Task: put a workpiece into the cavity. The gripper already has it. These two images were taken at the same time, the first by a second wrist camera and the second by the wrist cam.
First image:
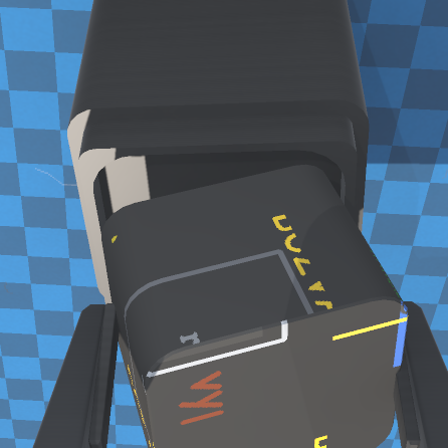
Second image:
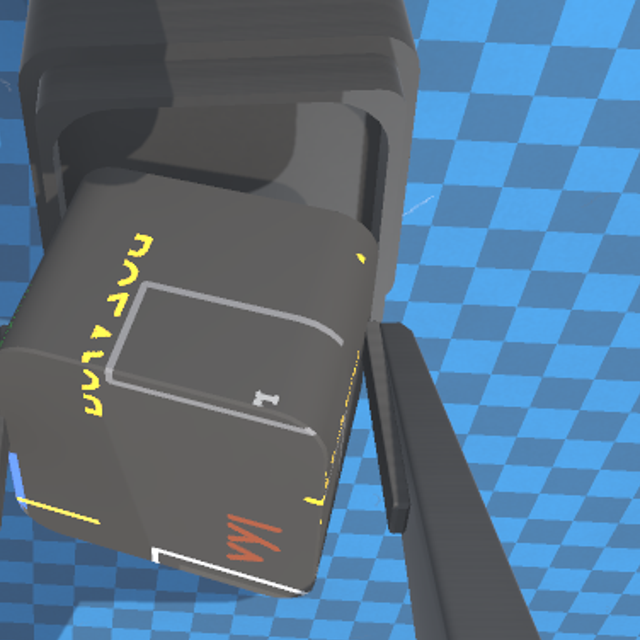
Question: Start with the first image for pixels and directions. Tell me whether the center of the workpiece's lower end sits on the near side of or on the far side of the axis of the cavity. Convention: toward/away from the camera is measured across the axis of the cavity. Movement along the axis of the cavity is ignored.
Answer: near side
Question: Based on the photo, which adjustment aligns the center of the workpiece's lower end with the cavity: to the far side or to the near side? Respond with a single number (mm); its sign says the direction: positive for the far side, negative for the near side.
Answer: 2
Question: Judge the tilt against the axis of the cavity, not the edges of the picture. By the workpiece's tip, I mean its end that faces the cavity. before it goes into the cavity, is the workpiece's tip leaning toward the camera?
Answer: no
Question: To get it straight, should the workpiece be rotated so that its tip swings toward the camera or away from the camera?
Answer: Toward the camera
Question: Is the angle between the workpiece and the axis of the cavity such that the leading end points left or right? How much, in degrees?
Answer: left, 18°
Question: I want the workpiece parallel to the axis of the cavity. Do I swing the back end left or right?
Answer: left
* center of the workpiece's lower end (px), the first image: (219, 266)
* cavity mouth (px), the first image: (221, 242)
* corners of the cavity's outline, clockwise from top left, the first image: (86, 156), (347, 148), (338, 317), (117, 320)
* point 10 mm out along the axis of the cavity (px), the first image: (221, 302)
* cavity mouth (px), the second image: (220, 226)
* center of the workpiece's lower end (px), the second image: (223, 289)
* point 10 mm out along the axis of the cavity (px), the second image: (224, 304)
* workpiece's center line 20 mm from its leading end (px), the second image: (161, 464)
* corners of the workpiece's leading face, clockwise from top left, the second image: (76, 157), (383, 218), (358, 411), (96, 346)
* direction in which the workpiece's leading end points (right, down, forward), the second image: [0.34, -0.64, 0.68]
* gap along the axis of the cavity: 6 mm
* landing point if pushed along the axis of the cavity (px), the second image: (221, 242)
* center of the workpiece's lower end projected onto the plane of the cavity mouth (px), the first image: (220, 230)
